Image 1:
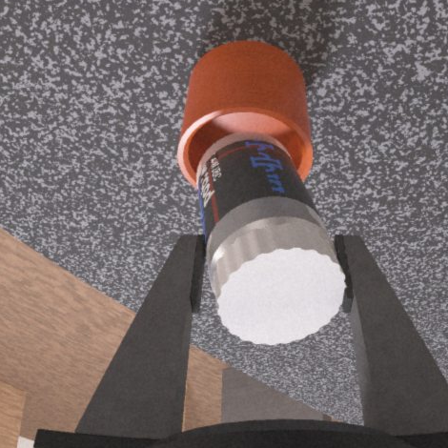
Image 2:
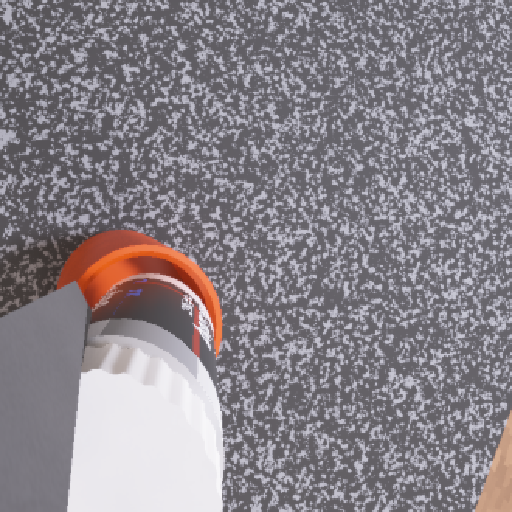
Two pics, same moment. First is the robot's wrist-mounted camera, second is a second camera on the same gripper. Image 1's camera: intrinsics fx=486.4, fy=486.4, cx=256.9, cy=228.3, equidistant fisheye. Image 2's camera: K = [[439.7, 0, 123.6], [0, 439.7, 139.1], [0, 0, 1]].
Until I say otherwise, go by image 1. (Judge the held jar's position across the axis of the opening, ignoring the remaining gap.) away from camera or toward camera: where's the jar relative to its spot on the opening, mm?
away from camera, 1 mm
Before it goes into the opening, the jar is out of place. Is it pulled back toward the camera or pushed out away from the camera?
Pushed out
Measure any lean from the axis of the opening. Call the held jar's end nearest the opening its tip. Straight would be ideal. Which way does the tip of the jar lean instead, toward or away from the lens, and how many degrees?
Away from the lens, 18.2°
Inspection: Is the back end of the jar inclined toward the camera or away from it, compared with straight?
The back end is inclined 18.2° toward the camera.
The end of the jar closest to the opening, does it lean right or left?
It leans left.
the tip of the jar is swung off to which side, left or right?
left
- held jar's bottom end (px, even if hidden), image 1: (244, 174)
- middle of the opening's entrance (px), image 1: (245, 159)
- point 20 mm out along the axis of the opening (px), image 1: (244, 194)
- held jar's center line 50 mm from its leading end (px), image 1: (265, 243)
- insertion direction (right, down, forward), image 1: [0.00, -0.80, 0.60]
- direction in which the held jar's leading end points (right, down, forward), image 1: [-0.17, -0.57, 0.81]
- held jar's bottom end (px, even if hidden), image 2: (152, 334)
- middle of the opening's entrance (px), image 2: (144, 328)
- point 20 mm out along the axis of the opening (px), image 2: (158, 349)
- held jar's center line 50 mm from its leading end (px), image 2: (128, 407)
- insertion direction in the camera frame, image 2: [-0.18, 0.09, 0.98]
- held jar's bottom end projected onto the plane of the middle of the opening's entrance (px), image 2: (146, 327)
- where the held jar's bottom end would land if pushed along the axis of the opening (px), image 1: (245, 161)
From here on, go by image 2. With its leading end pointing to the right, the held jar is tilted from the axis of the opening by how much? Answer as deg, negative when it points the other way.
20.2
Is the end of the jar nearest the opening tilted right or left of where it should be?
right
